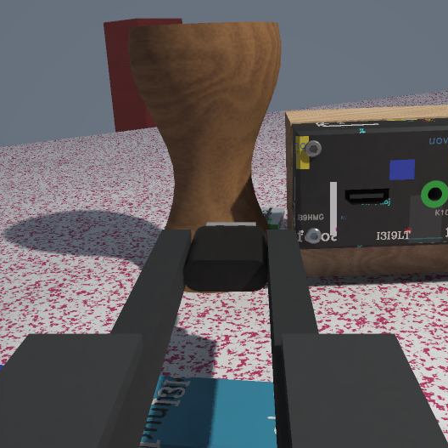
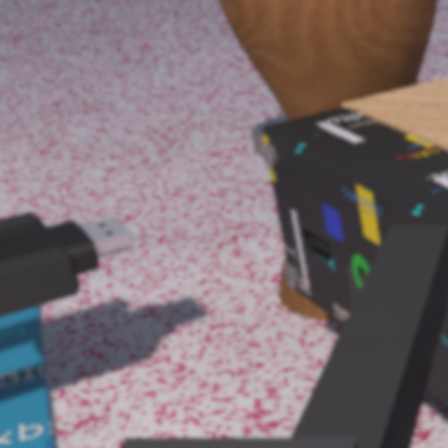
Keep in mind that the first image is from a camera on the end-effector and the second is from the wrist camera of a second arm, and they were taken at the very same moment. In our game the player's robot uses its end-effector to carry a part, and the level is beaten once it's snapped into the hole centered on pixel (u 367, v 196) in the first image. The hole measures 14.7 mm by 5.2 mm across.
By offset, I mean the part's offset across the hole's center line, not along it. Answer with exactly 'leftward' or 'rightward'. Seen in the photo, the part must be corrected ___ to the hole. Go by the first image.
rightward

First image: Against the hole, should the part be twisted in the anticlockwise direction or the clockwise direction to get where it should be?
anticlockwise

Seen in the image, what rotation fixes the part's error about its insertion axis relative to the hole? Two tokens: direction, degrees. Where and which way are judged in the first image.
anticlockwise 2

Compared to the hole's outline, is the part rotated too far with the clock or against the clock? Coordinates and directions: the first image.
with

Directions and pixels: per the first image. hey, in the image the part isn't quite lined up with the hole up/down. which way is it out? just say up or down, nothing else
down

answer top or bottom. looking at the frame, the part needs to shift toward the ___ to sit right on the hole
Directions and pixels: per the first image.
top

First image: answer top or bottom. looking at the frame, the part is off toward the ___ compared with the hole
bottom
